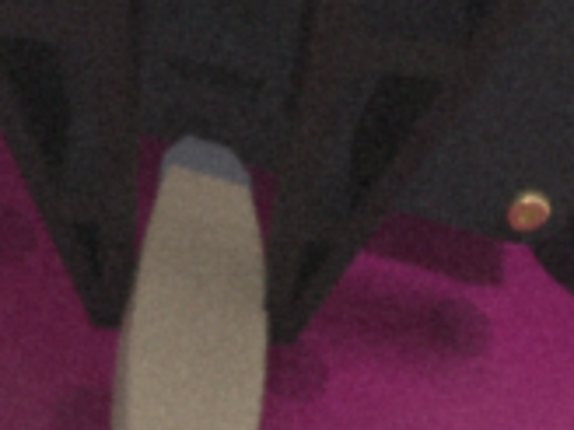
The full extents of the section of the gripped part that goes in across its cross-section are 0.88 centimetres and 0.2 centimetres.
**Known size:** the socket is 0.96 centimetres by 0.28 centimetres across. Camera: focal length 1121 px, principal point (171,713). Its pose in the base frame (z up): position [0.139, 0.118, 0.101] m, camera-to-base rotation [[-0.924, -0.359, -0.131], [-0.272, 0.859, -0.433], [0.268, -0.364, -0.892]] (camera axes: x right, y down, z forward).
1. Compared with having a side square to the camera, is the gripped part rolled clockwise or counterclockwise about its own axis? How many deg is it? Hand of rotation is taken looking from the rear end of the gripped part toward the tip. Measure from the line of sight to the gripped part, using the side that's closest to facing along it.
Clockwise, 14°
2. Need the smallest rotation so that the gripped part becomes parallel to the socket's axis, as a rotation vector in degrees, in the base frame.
[-1, 0, 0]
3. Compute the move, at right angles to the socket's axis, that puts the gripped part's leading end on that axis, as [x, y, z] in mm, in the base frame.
[0.2, 0.0, 1.5]
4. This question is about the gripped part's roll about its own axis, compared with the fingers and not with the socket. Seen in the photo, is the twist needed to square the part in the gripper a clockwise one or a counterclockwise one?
It's a counterclockwise twist.
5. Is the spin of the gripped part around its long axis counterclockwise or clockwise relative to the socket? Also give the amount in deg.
0°
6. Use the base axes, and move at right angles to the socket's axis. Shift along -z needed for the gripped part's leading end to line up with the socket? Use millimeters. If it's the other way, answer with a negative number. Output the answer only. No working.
-1.5
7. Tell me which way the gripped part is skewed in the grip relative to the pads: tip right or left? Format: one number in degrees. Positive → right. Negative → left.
0
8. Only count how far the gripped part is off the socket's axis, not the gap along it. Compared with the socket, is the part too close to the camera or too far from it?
Too far
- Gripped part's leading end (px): (207,146)
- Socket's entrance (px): (215,78)
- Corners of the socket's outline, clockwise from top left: (173,51), (264,80), (255,104), (166,76)
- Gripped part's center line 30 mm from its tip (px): (187,381)
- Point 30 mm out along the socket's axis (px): (194,305)
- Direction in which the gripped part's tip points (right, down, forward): [0.07, -0.91, 0.41]
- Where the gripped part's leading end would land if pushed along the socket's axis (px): (212,92)
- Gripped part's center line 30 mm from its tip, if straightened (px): (185,385)
